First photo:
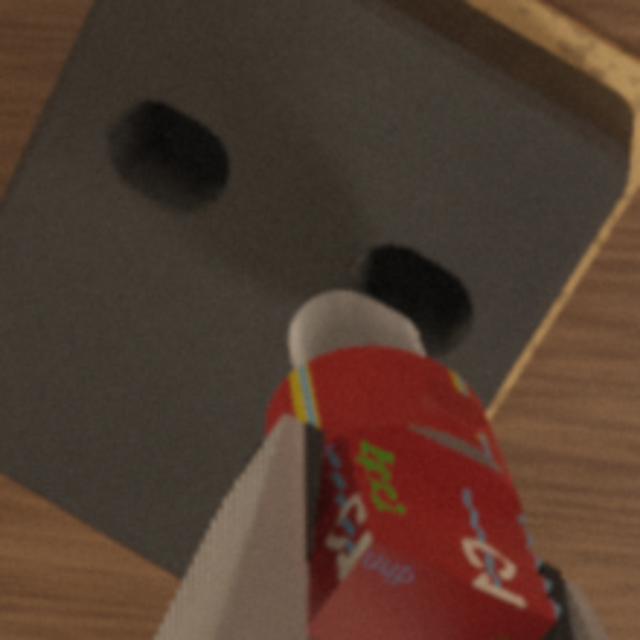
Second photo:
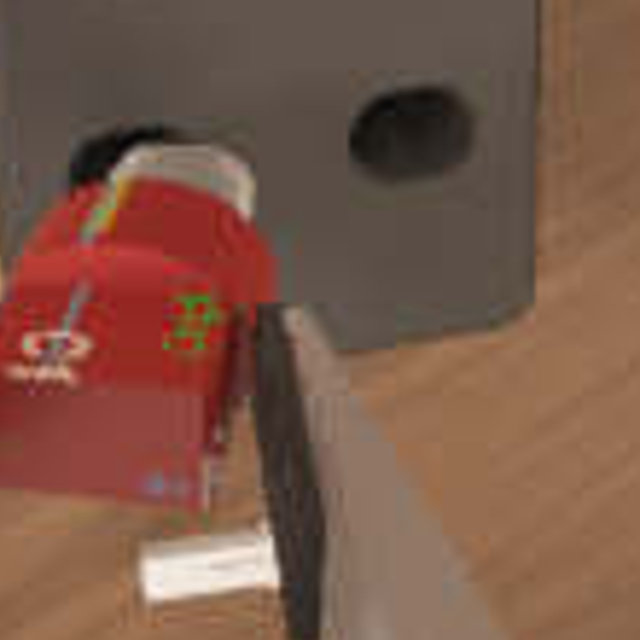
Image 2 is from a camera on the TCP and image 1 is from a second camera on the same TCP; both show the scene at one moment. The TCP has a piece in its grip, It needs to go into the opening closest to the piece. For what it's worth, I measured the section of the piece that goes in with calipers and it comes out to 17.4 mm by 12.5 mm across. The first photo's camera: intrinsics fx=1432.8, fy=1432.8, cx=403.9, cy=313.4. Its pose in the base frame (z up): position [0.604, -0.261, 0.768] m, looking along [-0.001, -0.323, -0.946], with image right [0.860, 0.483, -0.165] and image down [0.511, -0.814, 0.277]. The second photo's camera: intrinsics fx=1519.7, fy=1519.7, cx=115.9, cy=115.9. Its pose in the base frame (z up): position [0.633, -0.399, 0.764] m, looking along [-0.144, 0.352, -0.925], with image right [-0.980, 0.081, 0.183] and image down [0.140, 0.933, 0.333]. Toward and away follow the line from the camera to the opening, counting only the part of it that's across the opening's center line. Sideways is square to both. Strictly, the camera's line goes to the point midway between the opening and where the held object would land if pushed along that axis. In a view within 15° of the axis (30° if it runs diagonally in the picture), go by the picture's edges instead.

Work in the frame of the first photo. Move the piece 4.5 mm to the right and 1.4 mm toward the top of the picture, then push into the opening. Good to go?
No. Swing the piece's rear end 18° to the left and 11° toward the top of the picture, pivoting on its tip. Twist it 4° anticlockwise, as seen from its rear end. Then make that move, and push it straight in.
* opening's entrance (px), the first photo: (408, 300)
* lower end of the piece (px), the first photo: (354, 340)
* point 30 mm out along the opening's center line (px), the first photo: (365, 370)
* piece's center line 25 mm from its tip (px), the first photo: (382, 447)
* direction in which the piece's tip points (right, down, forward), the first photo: [-0.16, -0.46, 0.87]
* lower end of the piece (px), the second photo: (183, 190)
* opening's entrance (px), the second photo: (136, 176)
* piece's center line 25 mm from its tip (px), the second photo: (147, 283)
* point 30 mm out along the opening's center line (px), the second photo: (188, 275)
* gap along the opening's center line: 14.5 mm
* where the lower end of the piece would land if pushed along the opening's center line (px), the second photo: (158, 148)
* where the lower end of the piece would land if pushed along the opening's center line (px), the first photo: (375, 308)
